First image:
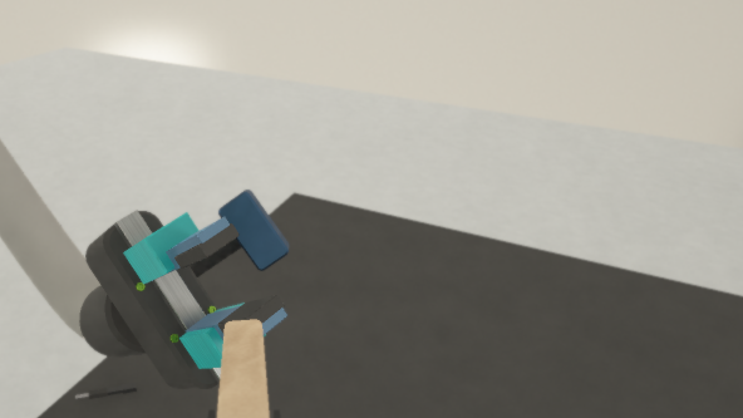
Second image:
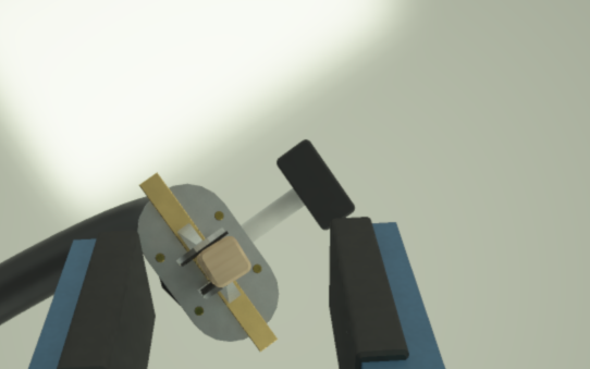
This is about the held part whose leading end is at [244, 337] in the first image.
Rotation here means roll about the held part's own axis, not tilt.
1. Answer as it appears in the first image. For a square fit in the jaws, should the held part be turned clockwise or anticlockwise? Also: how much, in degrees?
clockwise, 4°
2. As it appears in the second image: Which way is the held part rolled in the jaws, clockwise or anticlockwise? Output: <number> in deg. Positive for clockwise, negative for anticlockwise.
4
